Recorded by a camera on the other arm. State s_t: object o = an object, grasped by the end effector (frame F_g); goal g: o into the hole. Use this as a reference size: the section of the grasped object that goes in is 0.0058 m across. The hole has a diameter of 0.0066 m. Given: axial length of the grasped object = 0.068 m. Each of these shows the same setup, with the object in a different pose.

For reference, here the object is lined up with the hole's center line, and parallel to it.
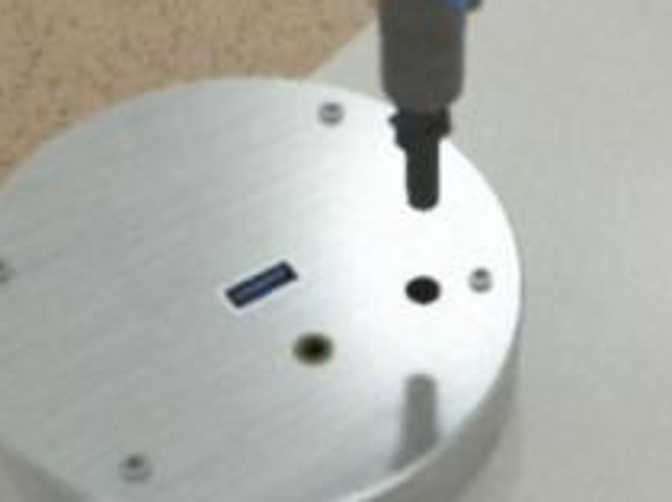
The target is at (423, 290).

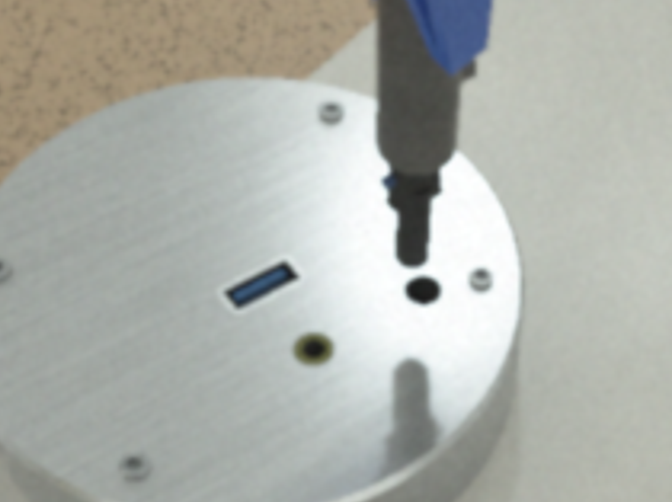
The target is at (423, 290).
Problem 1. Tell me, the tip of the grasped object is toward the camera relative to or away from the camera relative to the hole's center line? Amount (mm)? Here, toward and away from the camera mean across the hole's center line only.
4 mm toward
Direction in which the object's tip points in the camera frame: [-0.10, 0.52, 0.85]
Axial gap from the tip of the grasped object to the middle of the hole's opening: 14 mm

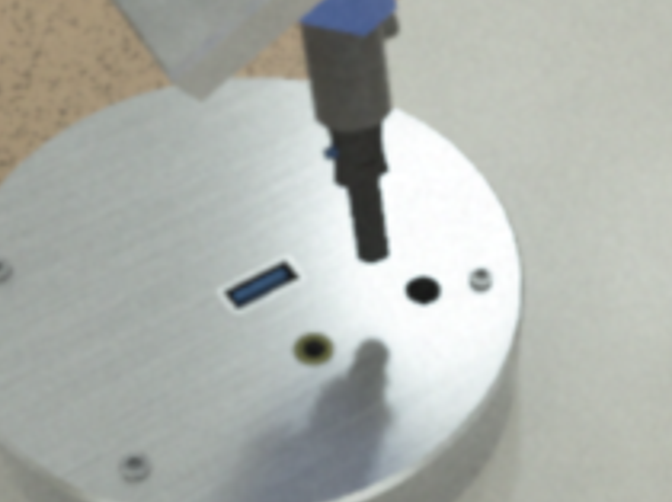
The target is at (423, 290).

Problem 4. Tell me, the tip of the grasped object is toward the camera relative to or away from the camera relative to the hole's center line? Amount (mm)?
3 mm toward
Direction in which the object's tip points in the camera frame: [0.05, 0.77, 0.64]
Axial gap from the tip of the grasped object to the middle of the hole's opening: 12 mm

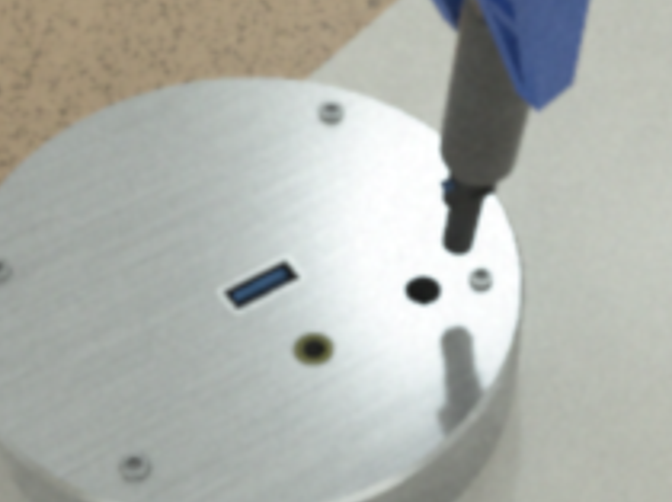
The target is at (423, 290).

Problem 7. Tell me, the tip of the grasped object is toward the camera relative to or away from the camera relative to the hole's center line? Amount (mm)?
1 mm away
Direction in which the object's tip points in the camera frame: [-0.17, 0.38, 0.91]
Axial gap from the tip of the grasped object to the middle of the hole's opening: 12 mm

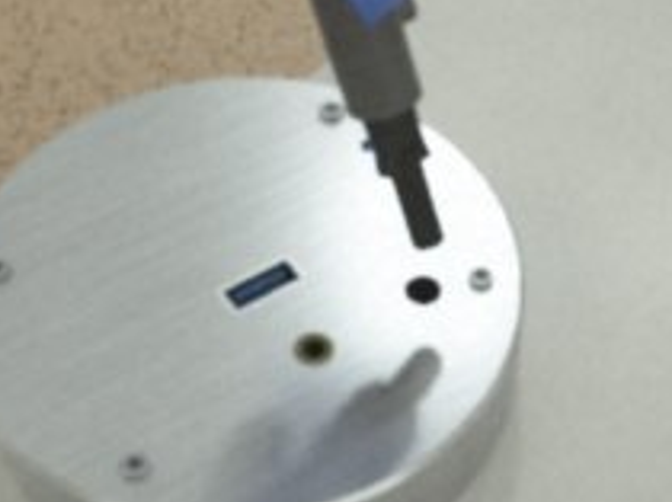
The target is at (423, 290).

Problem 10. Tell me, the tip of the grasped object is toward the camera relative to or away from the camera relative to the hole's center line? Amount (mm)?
2 mm toward
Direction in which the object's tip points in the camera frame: [0.22, 0.74, 0.63]
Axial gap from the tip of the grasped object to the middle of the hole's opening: 15 mm

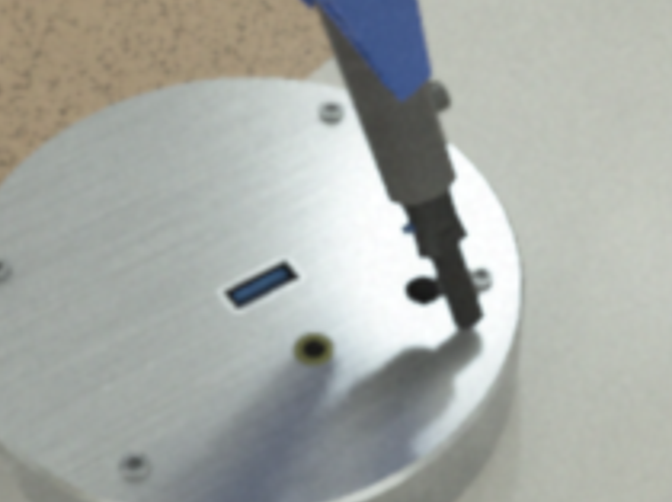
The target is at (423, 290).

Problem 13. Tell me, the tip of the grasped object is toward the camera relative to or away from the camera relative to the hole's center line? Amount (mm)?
8 mm toward
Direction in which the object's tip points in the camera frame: [0.28, 0.78, 0.56]
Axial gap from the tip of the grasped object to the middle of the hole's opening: 3 mm

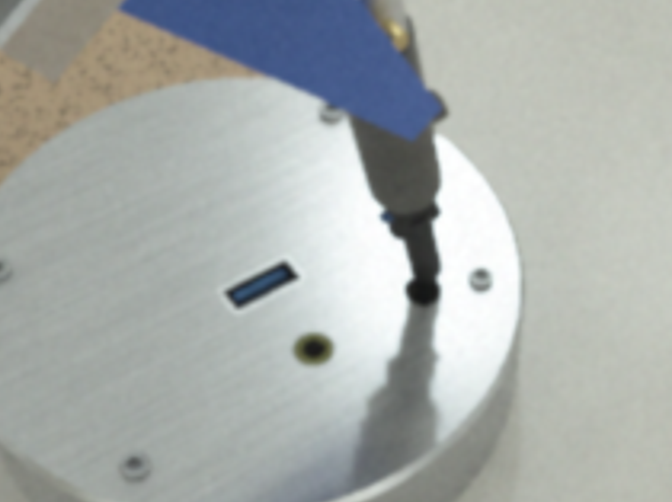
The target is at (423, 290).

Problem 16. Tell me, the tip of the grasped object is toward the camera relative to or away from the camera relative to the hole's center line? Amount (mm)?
2 mm away
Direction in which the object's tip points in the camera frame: [0.07, 0.40, 0.92]
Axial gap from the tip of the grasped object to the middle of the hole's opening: 3 mm

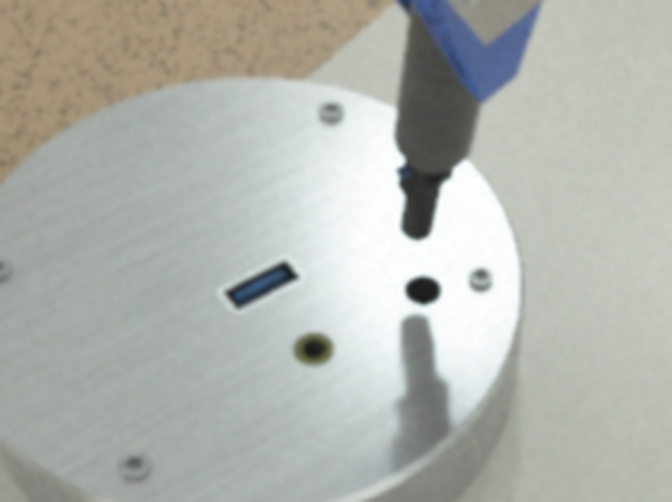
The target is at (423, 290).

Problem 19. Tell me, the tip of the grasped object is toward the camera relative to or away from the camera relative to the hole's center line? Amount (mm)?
3 mm away
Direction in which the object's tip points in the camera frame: [-0.17, 0.36, 0.92]
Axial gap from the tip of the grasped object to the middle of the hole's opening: 12 mm
